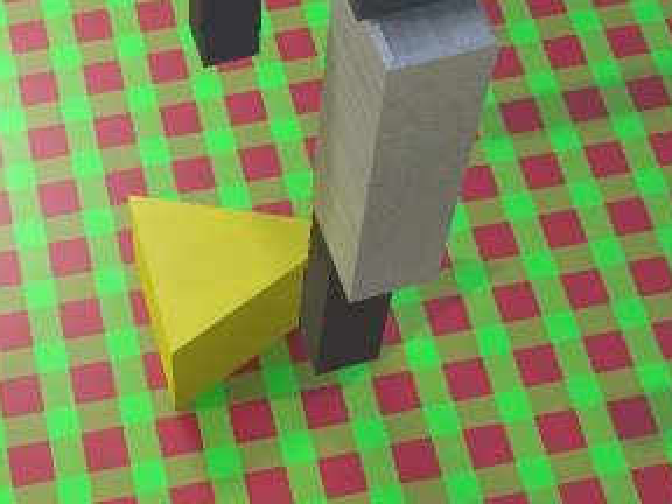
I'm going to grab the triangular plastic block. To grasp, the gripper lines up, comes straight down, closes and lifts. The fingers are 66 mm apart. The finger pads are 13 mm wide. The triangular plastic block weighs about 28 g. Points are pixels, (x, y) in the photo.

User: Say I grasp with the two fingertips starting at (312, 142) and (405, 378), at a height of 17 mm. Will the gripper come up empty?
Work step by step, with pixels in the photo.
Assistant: Way in: clear.
The fingers overlap it by 15 mm from their tips.
Width at the pads: 3 mm
Once gripped, the pads press on it about 25° from head-on.
Weight: about 28 g
Center of mass: (218, 290), 29 mm horizontally from the middle of where it's gripped
The pads can hold that.
Answer: No.
